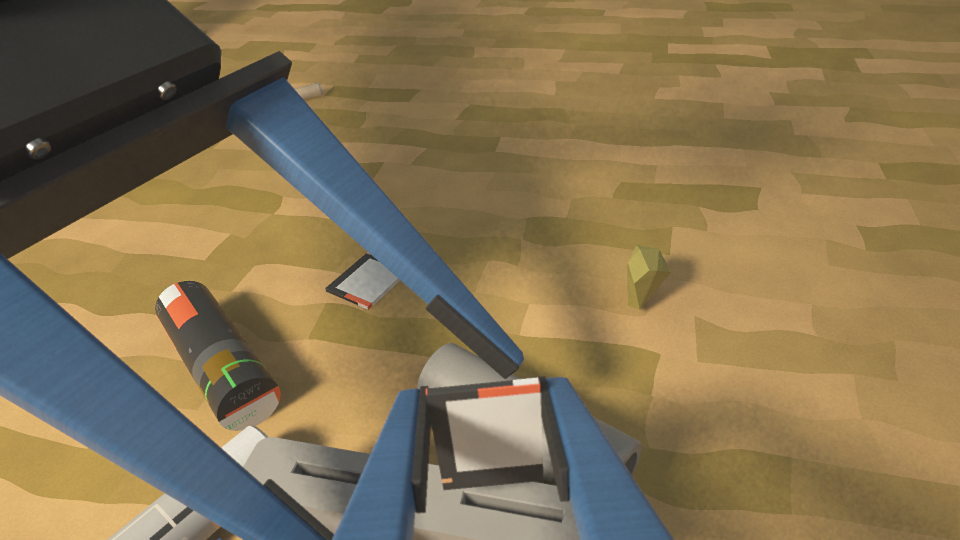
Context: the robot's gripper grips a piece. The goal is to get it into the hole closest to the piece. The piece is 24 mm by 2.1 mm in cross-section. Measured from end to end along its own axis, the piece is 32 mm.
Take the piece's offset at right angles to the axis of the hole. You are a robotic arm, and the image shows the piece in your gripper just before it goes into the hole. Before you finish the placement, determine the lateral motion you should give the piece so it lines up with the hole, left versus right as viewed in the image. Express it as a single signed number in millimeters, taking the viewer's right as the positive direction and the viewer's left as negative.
+4.2 mm
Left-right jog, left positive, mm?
-4.2 mm
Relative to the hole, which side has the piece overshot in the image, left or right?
Left
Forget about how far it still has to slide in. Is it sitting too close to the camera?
No
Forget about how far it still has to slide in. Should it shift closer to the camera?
Yes
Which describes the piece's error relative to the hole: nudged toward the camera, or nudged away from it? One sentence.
It's nudged away from the camera.
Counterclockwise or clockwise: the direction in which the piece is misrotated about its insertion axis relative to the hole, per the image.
counterclockwise
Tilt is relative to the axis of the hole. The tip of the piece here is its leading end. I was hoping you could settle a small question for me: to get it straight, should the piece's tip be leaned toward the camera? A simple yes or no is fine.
No
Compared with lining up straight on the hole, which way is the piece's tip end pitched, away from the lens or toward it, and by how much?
Toward the lens, 6°
